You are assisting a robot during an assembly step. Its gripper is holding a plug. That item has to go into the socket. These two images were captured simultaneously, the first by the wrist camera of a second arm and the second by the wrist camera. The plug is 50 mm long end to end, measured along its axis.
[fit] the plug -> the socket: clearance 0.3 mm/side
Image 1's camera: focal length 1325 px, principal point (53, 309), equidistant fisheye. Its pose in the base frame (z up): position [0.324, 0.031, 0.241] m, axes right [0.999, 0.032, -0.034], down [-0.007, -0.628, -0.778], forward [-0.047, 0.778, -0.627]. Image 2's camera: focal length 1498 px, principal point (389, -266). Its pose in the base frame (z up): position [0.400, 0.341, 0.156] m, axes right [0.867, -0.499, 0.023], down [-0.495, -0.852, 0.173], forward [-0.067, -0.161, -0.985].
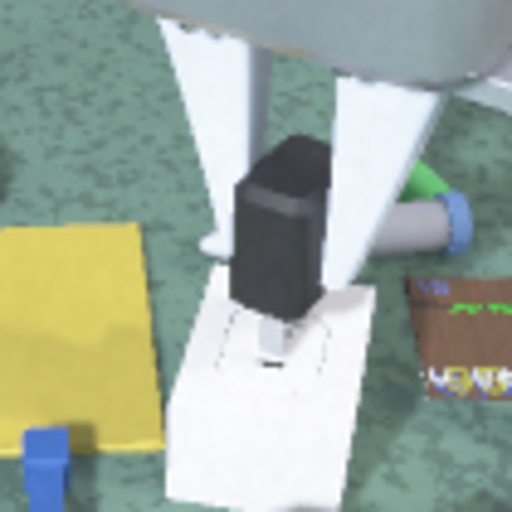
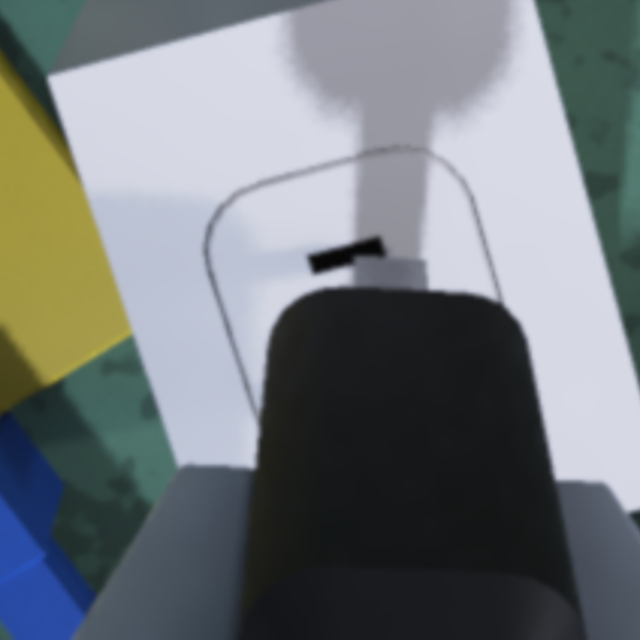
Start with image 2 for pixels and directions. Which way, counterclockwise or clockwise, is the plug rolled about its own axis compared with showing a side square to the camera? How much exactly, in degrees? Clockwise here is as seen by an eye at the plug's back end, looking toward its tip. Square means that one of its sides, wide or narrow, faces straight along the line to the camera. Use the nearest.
clockwise, 5°
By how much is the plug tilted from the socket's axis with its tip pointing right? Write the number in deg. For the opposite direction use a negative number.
0
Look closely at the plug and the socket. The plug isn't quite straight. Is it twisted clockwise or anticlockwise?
clockwise
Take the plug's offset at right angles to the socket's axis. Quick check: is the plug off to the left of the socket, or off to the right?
It's off to the right.
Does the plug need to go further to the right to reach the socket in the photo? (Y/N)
N
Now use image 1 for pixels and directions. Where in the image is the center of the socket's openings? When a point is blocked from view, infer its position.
(274, 347)
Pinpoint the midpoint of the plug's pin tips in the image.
(282, 339)
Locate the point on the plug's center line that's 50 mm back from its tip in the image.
(298, 166)
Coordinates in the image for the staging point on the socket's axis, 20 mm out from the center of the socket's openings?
(280, 282)
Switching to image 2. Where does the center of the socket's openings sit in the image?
(365, 318)
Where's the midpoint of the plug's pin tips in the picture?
(385, 329)
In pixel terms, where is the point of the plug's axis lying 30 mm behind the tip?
(393, 576)
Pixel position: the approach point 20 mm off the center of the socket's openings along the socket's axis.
(367, 462)
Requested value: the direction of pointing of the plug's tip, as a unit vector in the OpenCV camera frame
[-0.02, -0.17, 0.98]
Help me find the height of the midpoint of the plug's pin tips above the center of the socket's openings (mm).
2.8 mm
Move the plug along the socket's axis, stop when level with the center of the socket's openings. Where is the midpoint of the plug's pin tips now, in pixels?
(384, 312)
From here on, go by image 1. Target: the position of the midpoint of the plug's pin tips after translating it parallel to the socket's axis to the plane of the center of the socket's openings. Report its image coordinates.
(281, 348)
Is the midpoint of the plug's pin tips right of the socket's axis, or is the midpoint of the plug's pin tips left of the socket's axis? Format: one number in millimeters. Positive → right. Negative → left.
1.8
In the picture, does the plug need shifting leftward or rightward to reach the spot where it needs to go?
It needs shifting leftward.
